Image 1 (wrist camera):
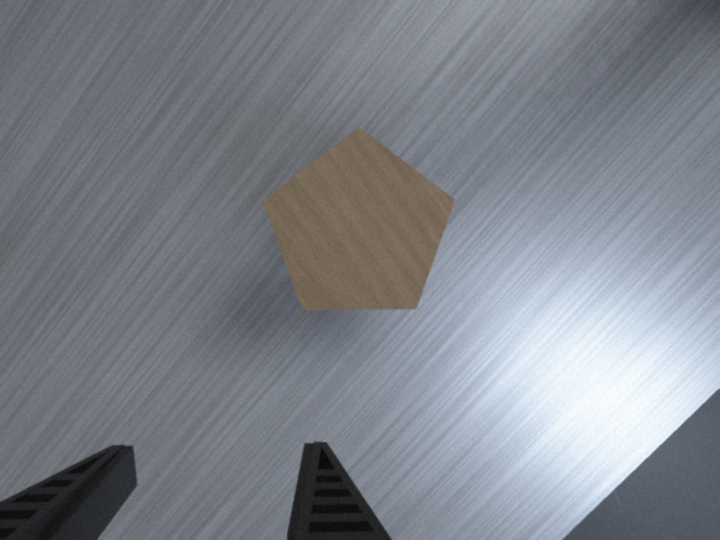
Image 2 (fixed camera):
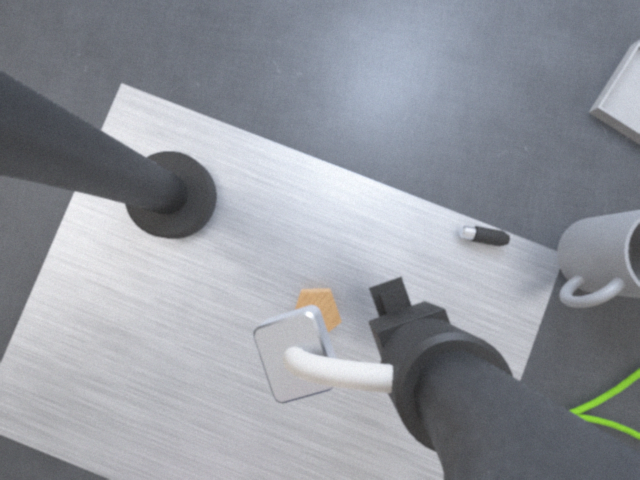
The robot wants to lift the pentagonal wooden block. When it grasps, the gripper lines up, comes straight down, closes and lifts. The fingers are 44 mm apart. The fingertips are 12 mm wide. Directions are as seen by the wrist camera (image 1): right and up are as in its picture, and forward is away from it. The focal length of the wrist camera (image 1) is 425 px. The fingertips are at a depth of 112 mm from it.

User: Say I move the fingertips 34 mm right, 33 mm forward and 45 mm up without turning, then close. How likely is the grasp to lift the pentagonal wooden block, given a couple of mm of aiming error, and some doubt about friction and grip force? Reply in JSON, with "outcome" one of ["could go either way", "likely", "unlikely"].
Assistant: {"outcome": "likely"}

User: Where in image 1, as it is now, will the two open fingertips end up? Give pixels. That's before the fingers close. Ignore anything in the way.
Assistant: (288, 288) and (417, 287)

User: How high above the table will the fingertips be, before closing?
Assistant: 9 mm

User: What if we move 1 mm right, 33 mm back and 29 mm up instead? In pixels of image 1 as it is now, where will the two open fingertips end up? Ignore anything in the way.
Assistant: (48, 389) and (287, 386)

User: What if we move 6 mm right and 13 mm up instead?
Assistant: (160, 414) and (329, 411)
